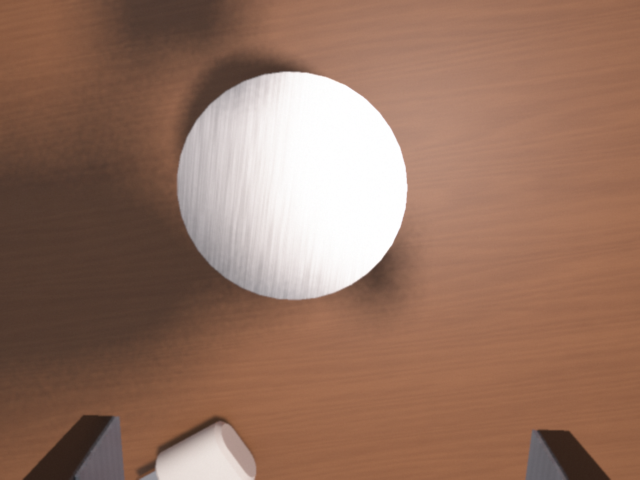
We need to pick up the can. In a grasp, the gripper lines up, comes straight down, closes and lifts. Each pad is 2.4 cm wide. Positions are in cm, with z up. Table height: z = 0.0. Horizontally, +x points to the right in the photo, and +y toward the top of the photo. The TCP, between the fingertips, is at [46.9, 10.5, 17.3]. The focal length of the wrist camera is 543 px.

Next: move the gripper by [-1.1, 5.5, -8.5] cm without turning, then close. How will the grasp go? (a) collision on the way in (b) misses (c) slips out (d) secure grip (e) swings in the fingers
d

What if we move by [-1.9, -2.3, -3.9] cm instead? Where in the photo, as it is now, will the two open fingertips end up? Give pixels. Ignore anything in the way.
[117, 443] and [417, 453]
